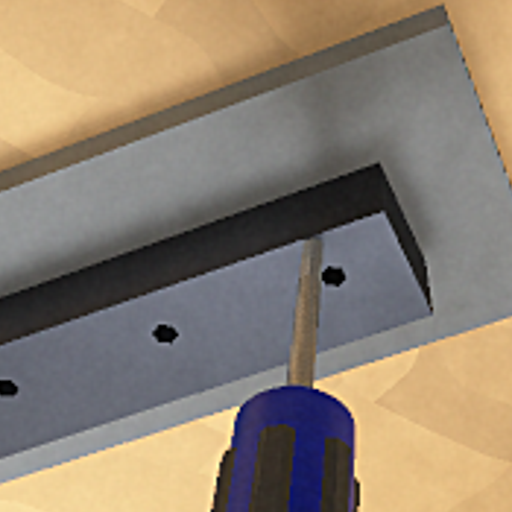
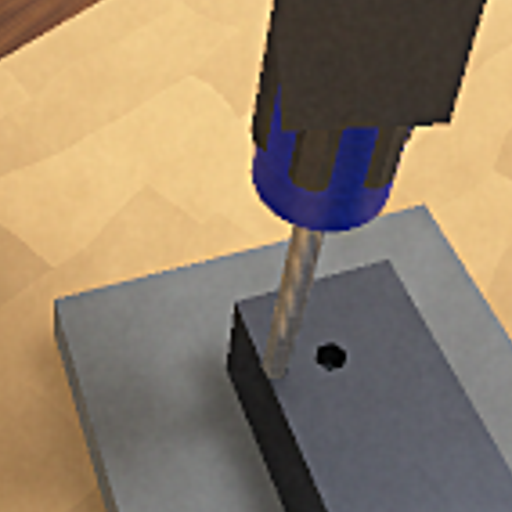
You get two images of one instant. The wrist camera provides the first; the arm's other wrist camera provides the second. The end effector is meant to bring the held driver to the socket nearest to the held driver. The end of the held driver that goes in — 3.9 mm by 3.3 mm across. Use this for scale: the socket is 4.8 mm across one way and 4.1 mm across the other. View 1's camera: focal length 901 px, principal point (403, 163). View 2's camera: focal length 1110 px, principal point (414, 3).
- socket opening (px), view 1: (333, 276)
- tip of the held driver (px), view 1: (313, 245)
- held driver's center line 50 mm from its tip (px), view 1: (288, 497)
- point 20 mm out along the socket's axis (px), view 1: (333, 356)
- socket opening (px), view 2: (331, 356)
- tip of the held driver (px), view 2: (275, 368)
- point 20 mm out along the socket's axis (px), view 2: (352, 263)
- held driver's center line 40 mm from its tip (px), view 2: (322, 171)
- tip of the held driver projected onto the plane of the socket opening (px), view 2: (274, 375)
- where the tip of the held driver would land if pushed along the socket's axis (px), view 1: (313, 240)

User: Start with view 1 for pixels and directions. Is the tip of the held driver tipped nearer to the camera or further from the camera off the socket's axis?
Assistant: nearer

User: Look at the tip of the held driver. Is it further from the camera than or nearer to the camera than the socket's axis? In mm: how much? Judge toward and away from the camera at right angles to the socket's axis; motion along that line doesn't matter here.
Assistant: nearer, 7.8 mm

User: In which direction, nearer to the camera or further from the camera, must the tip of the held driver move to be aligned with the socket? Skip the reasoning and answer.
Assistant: further

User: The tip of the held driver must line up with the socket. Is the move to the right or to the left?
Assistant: right

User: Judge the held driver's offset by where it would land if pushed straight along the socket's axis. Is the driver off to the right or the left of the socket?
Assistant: It's off to the left.

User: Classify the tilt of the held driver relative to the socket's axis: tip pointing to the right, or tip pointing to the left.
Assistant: right

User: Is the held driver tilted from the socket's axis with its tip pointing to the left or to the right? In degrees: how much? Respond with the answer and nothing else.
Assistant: right, 3 deg

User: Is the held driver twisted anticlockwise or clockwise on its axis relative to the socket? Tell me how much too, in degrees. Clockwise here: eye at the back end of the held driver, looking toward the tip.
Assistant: Unclear from this view: somewhere between 43 deg clockwise and 12 deg clockwise. A closer look or another angle would help.

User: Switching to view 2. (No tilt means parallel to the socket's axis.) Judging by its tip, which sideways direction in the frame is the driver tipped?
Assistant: Left

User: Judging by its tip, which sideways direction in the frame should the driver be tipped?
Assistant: Right
